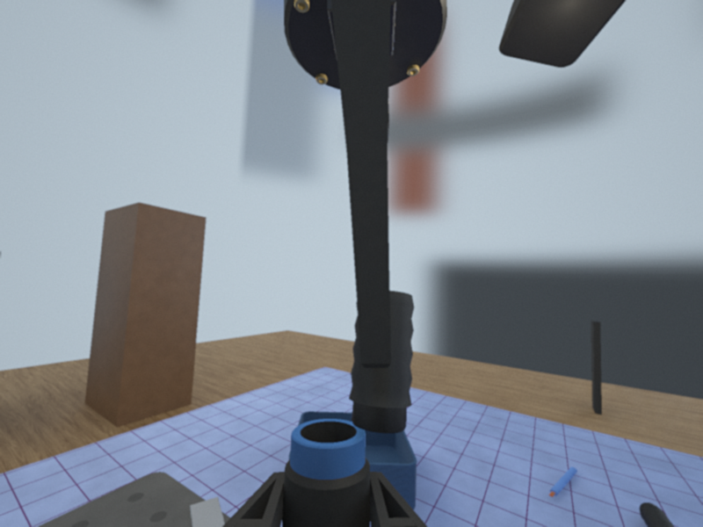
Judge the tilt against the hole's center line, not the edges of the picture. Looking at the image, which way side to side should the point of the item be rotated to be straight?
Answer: Right

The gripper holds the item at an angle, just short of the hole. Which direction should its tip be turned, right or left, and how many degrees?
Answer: Right, 4 degrees

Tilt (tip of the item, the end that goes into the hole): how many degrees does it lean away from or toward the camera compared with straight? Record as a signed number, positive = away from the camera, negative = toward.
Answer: -5°

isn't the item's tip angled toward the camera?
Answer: yes

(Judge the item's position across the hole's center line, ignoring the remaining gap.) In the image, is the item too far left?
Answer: No
